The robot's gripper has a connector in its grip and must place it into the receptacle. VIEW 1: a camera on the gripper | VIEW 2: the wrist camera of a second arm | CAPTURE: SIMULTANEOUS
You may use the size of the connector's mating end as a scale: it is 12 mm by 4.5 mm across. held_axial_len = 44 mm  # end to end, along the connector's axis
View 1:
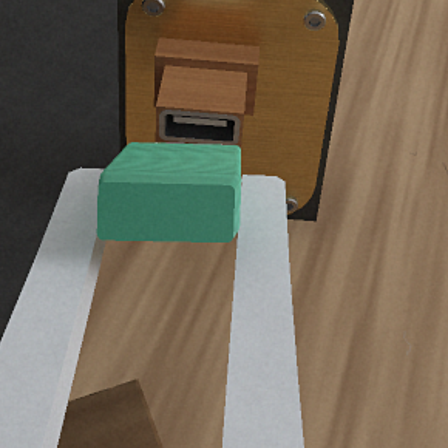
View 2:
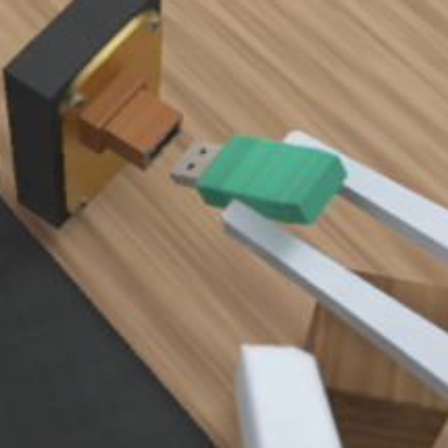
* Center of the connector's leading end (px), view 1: (188, 155)
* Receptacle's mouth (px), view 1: (199, 128)
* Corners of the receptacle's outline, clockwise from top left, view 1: (164, 113), (234, 119), (233, 141), (164, 136)
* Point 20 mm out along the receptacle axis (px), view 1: (188, 204)
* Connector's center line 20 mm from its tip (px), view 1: (180, 176)
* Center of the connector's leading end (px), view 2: (184, 161)
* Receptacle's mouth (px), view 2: (163, 142)
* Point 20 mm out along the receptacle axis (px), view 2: (227, 183)
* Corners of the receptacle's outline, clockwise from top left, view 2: (178, 121), (177, 132), (148, 164), (148, 153)
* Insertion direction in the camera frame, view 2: [-0.77, -0.52, 0.37]
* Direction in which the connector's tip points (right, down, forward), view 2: [-0.64, -0.16, 0.76]
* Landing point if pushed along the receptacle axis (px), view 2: (160, 146)
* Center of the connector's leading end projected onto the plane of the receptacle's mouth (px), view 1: (192, 129)
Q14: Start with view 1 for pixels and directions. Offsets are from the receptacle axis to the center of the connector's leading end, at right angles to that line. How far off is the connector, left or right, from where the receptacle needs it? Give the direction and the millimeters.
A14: 1.2 mm left
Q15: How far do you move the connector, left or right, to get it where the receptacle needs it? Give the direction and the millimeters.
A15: 1.2 mm right
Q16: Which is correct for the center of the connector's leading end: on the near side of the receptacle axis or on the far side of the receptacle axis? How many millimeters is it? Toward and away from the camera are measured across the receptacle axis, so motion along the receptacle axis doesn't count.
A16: 0.5 mm to the far side
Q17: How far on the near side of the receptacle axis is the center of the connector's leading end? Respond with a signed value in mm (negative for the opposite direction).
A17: -0.5
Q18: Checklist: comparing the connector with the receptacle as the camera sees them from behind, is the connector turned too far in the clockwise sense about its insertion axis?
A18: No
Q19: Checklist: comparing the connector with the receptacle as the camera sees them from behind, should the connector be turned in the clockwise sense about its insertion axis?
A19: Yes
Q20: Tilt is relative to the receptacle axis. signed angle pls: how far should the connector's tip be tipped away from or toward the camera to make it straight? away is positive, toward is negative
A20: -32°
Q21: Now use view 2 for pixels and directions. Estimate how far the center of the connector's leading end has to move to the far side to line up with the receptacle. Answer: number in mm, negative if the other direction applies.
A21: +0.3
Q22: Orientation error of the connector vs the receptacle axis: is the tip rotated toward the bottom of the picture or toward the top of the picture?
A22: Down
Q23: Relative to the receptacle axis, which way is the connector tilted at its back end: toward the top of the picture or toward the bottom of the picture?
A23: Up
